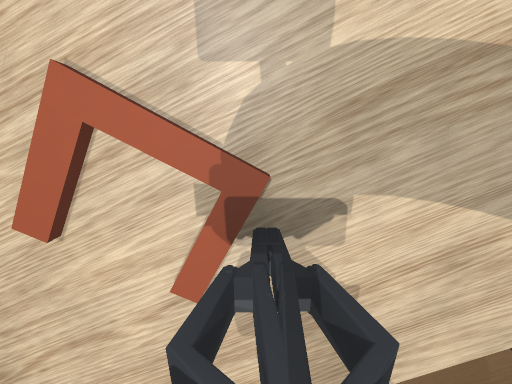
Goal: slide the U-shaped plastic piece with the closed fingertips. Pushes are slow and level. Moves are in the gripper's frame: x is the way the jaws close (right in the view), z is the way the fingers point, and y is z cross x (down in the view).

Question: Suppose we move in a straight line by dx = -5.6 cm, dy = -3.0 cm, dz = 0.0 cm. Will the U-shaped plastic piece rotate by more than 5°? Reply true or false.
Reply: false
